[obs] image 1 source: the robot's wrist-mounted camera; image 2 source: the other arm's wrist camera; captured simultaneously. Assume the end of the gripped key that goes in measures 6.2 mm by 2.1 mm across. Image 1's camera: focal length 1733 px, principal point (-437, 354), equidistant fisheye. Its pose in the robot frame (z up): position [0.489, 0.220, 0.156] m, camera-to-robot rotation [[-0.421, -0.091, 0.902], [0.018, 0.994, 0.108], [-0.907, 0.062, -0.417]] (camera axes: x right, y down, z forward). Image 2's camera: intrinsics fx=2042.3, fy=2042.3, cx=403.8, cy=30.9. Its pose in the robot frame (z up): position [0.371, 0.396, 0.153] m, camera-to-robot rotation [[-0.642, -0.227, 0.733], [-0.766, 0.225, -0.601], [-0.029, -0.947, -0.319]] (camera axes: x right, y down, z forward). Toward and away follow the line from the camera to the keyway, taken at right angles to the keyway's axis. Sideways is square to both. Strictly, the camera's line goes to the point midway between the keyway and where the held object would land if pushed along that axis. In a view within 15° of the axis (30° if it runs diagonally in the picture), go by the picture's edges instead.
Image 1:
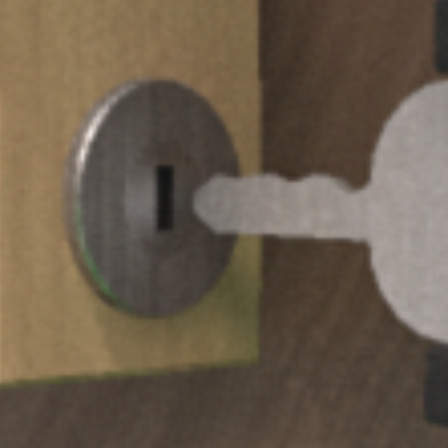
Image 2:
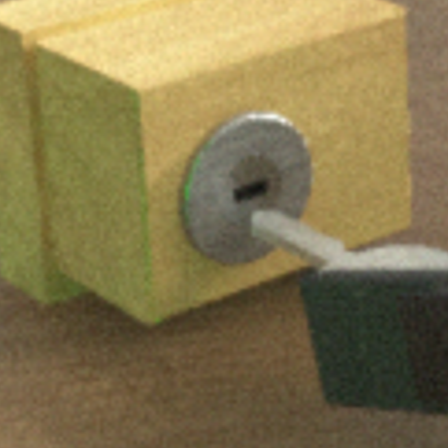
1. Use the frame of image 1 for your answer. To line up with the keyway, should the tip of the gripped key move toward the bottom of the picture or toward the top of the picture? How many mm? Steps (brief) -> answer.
Tip at (200, 201), keyway at (164, 198)
Gap along the axis ≈ 1.4 mm
Pushed straight in, it lands at (191, 201)
Its miss has a component of 2.1 px toward the bottom of the picture
Scale that way ≈ 9.42 px/mm
Offset = 2.1 / 9.42 = 0.2 mm
Final answer: 0.2 mm up

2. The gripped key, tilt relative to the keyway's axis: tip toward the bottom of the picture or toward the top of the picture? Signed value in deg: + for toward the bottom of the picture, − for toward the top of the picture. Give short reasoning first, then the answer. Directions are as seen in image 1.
Tip at (200, 201)
30 mm back along its center line: (423, 209)
If it were straight, that would be at (423, 209)
The difference has a component of 0.0 px toward the bottom of the picture
At about 10.69 px/mm, that's 0.0 / 10.69 = 0.0 mm
Its back end leans asin(0.0 / 30) = 0° that way
Final answer: 0

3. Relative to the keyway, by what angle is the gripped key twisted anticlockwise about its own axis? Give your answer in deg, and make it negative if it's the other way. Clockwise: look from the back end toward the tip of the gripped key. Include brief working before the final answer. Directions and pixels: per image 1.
Across its tip, its midline runs from (200, 210) to (201, 192)
Matched to the keyway, that would run from (200, 210) to (200, 192)
So it's rolled about 2° clockwise
Final answer: -2

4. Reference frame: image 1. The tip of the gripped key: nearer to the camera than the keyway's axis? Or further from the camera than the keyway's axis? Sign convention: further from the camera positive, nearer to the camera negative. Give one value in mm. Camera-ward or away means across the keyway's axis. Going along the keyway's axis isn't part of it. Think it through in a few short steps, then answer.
Image 1: tip at (200, 201), keyway at (164, 198)
Image 2: tip at (256, 217), keyway at (251, 190)
Let g be the gap along the axis, d the offset away from image 1's camera, and s the offset downward in image 1
s ≈ 0.2 mm
In image 1 it looks 3.9 mm out along the axis: 0.7 g + 0.71 d = 3.9
In image 2 it looks 3.5 mm across the axis (down is positive): 0.82 d + 0.57 s = 3.5
Solving: g = 1.4 mm, d = 4.1 mm
Final answer: +4.1
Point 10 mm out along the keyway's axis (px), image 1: (233, 200)
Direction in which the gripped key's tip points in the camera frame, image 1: [-0.42, -0.09, 0.90]
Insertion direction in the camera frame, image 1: [-0.42, -0.09, 0.90]
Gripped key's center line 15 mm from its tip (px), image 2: (312, 245)
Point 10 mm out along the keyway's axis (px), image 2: (288, 208)
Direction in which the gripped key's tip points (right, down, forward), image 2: [-0.64, -0.23, 0.73]
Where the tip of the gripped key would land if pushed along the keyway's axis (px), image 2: (250, 214)

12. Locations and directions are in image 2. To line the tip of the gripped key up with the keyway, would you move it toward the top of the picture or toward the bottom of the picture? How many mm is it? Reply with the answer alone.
3.5 mm up

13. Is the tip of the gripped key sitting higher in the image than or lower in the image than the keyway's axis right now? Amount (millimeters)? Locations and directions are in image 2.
3.5 mm lower
